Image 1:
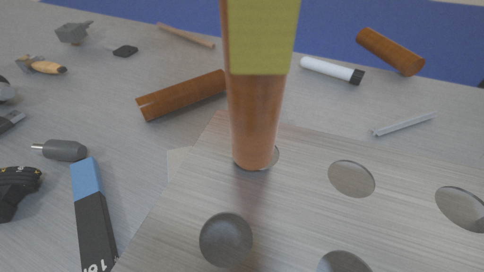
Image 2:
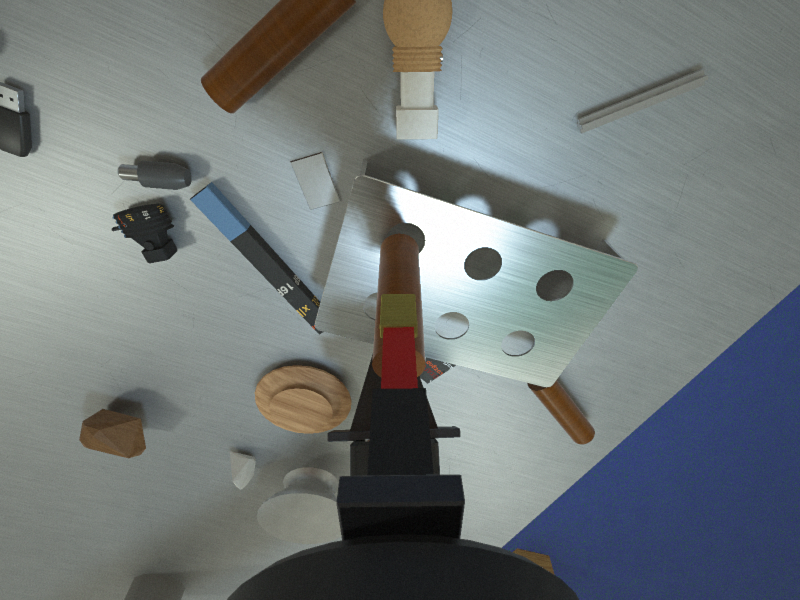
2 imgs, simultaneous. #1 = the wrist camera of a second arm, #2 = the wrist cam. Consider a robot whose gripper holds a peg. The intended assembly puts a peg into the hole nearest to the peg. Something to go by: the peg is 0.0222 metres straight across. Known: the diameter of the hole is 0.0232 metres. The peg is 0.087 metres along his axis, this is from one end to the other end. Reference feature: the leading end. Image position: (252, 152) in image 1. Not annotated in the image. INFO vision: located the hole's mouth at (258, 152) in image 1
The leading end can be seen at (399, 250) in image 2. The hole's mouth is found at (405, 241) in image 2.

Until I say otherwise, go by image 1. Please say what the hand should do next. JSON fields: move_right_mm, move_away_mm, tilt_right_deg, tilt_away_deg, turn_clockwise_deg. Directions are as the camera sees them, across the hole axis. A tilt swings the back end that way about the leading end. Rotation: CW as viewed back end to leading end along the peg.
{"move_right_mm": 3.5, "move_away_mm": 3.8, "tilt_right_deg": 0, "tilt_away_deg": 6, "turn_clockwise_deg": 0}
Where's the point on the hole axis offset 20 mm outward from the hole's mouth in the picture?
(260, 127)
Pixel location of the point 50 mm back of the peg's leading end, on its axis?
(255, 76)
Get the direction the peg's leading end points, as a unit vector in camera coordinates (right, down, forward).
[0.02, 0.60, 0.80]
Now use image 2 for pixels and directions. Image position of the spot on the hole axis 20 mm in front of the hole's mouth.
(406, 256)
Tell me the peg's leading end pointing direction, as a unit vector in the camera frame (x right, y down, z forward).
[0.00, -0.64, 0.77]
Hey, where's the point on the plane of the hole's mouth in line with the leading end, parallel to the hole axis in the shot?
(399, 246)
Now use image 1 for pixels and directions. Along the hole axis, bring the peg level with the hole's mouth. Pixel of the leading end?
(252, 157)
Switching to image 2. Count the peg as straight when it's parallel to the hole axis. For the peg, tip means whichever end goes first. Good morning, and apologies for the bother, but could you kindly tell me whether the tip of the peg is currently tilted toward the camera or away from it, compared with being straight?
Toward
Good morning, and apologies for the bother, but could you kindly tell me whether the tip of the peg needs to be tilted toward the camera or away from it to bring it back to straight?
Away
